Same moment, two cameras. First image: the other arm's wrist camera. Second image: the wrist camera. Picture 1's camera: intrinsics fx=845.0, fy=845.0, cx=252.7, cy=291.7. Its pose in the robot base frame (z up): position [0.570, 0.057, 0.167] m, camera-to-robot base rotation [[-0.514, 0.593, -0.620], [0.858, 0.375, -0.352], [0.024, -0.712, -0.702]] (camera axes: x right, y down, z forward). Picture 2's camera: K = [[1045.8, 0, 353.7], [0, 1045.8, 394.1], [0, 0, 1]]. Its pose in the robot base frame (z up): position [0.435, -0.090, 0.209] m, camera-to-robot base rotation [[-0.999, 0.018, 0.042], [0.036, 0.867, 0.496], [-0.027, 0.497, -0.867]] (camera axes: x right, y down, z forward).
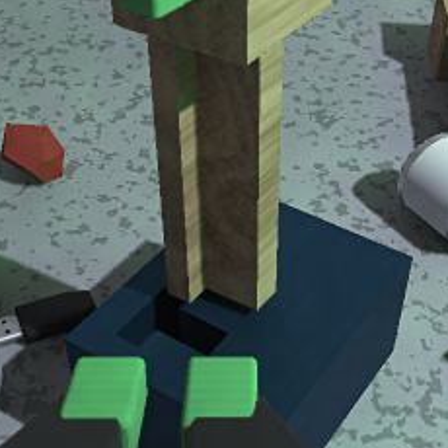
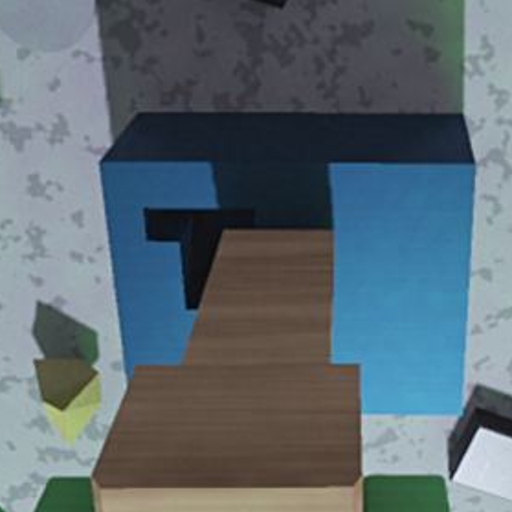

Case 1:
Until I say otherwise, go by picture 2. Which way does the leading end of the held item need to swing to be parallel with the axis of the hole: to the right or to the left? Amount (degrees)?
Right, 1 deg
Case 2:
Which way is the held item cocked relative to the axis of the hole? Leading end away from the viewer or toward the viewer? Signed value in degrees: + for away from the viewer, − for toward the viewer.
3
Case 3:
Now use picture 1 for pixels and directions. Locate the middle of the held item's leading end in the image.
(229, 286)
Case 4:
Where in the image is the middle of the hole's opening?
(180, 325)
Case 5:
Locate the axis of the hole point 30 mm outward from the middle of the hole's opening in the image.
(174, 217)
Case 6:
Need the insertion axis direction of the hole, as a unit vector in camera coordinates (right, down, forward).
[-0.02, 0.71, 0.70]
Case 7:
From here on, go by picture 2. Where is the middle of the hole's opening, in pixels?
(202, 260)
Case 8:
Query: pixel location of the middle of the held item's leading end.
(281, 280)
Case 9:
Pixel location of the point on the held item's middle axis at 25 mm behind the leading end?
(272, 337)
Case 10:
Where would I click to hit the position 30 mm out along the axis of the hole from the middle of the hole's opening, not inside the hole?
(173, 334)
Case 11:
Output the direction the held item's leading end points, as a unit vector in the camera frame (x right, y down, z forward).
[-0.01, -0.46, 0.89]
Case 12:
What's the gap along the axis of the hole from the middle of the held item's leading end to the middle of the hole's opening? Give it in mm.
2 mm
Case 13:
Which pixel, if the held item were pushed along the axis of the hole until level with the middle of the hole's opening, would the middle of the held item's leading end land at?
(282, 276)
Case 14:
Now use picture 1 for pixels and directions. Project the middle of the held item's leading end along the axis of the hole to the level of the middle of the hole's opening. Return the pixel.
(229, 292)
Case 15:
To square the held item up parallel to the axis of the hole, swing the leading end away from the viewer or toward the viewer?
Away
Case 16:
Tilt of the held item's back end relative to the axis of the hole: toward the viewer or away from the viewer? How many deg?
Away, 3 deg
